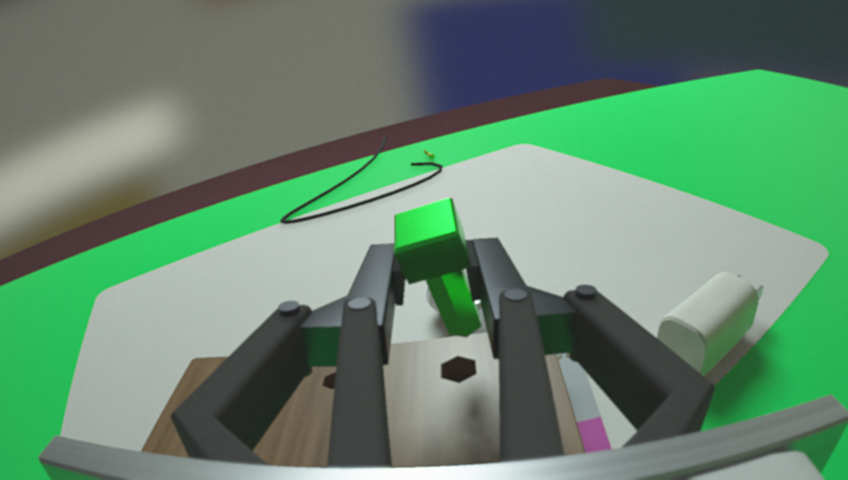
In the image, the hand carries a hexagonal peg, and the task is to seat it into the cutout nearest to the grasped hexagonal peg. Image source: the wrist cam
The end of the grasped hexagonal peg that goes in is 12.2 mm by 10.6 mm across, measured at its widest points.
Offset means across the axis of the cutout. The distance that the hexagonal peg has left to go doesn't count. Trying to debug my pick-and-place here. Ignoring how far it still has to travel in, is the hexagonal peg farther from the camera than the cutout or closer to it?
Farther
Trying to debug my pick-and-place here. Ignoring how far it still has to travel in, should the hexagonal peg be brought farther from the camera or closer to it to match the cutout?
Closer
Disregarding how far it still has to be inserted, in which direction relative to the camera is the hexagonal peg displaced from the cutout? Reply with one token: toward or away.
away
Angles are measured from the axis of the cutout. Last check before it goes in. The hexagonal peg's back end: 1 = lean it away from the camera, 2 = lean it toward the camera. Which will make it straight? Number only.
1
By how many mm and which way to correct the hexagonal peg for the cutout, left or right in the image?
4.1 mm left
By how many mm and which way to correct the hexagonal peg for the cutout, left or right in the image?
4.1 mm left
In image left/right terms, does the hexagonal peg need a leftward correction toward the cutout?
Yes
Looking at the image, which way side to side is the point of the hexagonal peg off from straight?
Right
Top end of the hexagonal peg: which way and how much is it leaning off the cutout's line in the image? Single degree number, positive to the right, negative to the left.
-9°
